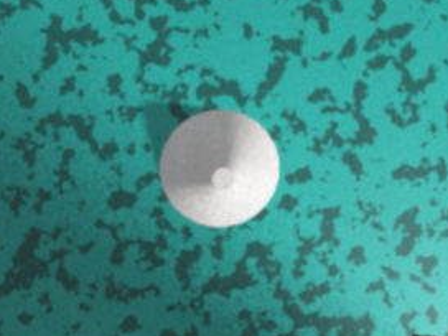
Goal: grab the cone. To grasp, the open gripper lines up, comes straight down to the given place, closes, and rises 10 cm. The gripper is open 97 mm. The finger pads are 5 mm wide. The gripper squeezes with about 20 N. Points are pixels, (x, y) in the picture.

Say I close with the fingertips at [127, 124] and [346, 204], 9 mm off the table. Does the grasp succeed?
No
